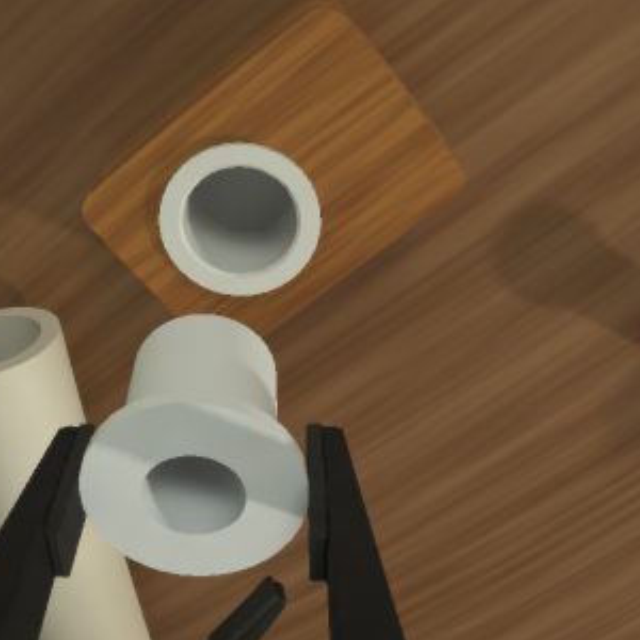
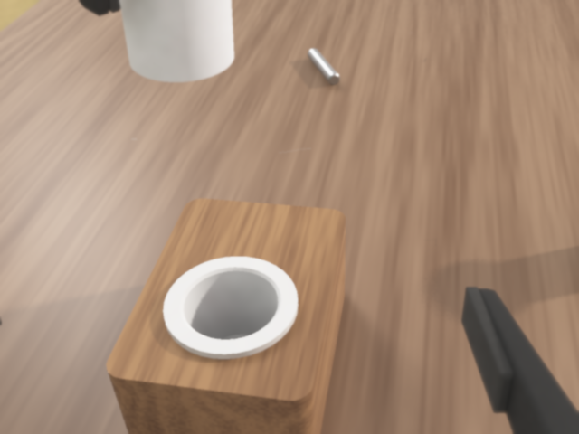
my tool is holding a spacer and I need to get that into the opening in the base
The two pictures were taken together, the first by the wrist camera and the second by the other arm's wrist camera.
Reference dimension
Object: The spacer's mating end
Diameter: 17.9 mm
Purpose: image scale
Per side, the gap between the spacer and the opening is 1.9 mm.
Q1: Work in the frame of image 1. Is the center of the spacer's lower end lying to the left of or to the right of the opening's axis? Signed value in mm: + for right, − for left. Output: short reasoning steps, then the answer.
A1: Leading end at (204, 376), opening at (239, 222)
Gap along the axis ≈ 59.5 mm
Pushed straight in, it lands at (231, 210)
Its miss has a component of 9.9 px left
Scale that way ≈ 5.34 px/mm
Offset = 9.9 / 5.34 = 1.9 mm
Answer: -1.9
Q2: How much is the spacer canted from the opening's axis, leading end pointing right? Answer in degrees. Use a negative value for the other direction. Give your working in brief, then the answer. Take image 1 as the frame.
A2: Leading end at (204, 376)
20 mm back along its center line: (194, 479)
If it were straight, that would be at (189, 473)
The difference has a component of 5.7 px right
At about 9.38 px/mm, that's 5.7 / 9.38 = 0.6 mm
Its rear end leans asin(0.6 / 20) = 2° that way, so its leading end points left
Answer: -2
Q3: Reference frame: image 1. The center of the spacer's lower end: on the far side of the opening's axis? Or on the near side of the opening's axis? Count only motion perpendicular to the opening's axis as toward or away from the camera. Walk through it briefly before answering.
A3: Image 1: leading end at (204, 376), opening at (239, 222)
Image 2: leading end at (182, 57), opening at (230, 301)
Let g be the gap along the axis, d the offset away from image 1's camera, and s the offset to the right in image 1
s ≈ -1.9 mm
In image 1 it looks 19.6 mm out along the axis: 0.36 g + 0.93 d + 0.01 s = 19.6
In image 2 it looks 42.8 mm out along the axis: 0.7 g - 0.66 d + 0.26 s = 42.8
Solving: g = 59.9 mm, d = -2.1 mm
Answer: near side
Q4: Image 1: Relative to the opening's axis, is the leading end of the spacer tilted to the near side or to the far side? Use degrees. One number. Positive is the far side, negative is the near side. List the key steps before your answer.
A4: If it were straight, the spacer would be seen about 32° from end-on
It's seen about 34° from end-on
Its rear end leans 34 - 32 = 2° to the far side, so its leading end points to the near side
Answer: -2
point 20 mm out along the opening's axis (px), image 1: (233, 265)
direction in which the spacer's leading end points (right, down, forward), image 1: [-0.02, -0.52, 0.86]
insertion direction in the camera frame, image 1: [0.00, -0.48, 0.88]
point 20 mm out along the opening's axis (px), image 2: (221, 234)
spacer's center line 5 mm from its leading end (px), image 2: (179, 29)
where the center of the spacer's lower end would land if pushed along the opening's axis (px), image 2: (219, 298)
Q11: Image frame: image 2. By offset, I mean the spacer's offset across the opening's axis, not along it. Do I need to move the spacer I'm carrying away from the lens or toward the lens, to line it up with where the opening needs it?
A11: I need to move it toward the lens.
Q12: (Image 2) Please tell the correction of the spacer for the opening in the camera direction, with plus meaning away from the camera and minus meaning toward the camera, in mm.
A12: -1.4 mm
